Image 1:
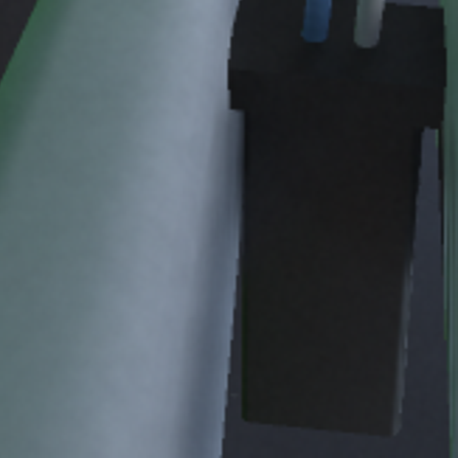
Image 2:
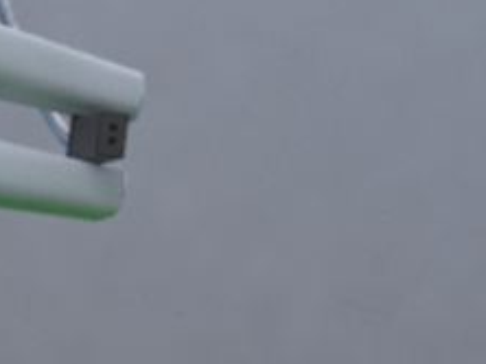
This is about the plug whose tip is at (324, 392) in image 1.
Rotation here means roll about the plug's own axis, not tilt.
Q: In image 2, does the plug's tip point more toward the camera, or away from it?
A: toward
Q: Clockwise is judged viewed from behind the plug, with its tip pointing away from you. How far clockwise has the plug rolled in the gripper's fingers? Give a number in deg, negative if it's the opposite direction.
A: 5
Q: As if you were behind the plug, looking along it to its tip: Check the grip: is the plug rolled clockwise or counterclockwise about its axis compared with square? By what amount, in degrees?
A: clockwise, 5°
